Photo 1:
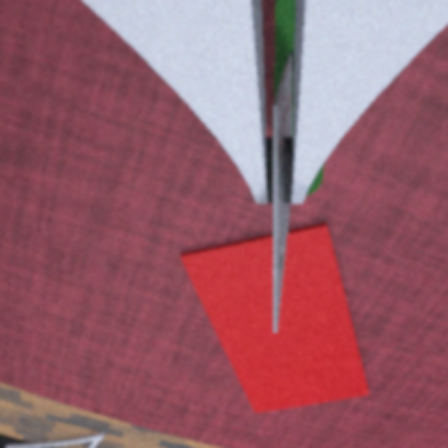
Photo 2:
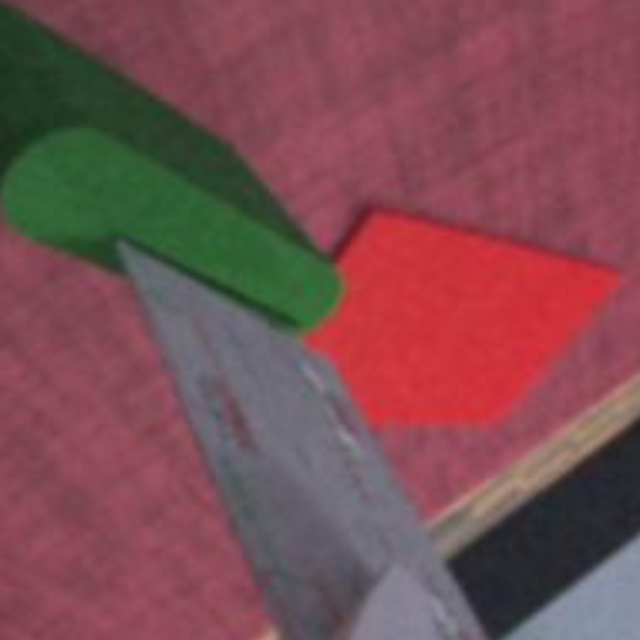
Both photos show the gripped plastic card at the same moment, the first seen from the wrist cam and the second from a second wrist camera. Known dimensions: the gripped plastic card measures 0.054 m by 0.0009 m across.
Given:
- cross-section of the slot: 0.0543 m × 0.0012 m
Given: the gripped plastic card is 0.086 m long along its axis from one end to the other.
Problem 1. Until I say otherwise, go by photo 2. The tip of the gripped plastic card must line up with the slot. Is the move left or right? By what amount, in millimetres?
0 mm
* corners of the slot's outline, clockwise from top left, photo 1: (290, 54), (293, 54), (290, 183), (287, 183)
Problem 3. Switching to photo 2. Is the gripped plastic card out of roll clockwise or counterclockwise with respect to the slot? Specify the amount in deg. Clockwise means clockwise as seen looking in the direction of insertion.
1 deg counterclockwise
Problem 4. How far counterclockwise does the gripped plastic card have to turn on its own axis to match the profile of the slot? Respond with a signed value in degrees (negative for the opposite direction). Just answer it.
-1
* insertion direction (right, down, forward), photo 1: [0.01, -0.60, 0.80]
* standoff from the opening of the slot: 5 mm
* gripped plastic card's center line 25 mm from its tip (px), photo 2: (282, 406)
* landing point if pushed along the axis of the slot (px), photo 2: (216, 284)
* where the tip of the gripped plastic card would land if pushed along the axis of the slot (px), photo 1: (290, 122)
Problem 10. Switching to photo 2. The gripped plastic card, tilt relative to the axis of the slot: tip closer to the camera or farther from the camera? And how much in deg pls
9 deg farther
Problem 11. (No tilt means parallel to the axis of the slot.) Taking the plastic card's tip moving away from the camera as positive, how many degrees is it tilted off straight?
9°
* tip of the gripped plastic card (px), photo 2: (230, 304)
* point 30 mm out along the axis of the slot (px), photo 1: (291, 162)
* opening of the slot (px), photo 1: (290, 122)
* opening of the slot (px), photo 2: (216, 284)
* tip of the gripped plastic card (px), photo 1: (290, 128)
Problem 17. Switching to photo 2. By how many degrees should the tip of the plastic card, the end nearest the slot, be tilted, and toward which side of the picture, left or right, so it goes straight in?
7° to the left
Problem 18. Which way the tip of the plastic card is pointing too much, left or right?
It points too much to the right.
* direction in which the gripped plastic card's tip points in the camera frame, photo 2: [-0.42, -0.75, 0.51]
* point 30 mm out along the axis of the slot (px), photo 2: (305, 406)
